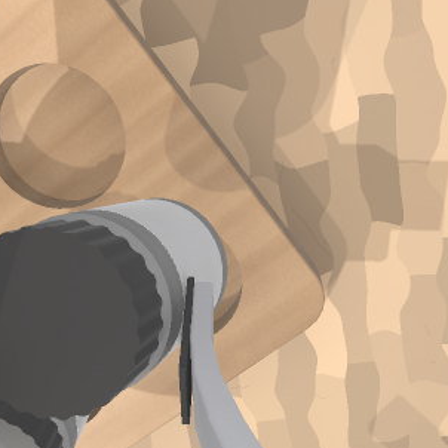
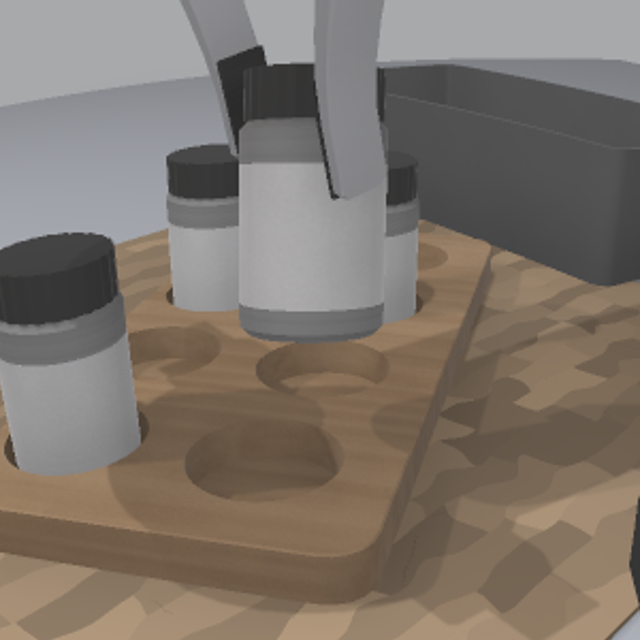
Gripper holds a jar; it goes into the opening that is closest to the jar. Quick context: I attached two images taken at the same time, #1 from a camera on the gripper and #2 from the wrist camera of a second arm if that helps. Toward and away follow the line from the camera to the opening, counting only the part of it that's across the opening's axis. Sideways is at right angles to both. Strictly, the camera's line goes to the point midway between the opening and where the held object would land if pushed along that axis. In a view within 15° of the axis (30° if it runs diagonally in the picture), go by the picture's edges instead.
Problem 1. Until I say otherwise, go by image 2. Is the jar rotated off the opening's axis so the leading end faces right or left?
left
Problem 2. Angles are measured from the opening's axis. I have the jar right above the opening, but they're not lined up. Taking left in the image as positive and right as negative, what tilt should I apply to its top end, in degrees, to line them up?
2°
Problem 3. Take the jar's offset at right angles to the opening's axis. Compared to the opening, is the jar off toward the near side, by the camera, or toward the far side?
Toward the far side, 7.8 mm.
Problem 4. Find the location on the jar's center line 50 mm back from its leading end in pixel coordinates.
(314, 120)
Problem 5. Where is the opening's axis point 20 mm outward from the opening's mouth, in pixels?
(259, 384)
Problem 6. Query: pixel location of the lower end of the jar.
(311, 331)
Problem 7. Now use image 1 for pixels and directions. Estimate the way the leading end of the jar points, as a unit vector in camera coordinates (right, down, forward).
[0.21, -0.21, 0.95]
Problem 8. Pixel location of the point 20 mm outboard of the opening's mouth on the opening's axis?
(167, 308)
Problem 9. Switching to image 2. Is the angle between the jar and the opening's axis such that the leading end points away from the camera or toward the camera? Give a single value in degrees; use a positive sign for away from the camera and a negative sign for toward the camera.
-13
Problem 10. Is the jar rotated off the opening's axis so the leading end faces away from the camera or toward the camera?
toward
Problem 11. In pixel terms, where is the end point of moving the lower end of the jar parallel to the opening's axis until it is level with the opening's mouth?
(314, 439)
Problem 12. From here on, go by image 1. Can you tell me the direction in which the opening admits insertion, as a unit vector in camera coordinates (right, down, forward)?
[0.04, -0.36, 0.93]
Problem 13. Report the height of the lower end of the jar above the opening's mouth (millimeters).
29.6 mm
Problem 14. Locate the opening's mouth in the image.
(175, 283)
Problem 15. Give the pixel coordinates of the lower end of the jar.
(162, 266)
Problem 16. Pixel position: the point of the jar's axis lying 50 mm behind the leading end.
(76, 310)
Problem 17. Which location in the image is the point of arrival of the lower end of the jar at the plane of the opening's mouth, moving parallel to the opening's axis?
(176, 235)
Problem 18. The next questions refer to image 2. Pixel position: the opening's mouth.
(264, 457)
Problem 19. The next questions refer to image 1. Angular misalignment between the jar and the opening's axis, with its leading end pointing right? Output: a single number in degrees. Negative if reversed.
12
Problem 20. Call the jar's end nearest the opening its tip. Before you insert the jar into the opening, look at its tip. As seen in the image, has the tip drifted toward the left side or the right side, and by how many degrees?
The right side, 12 degrees
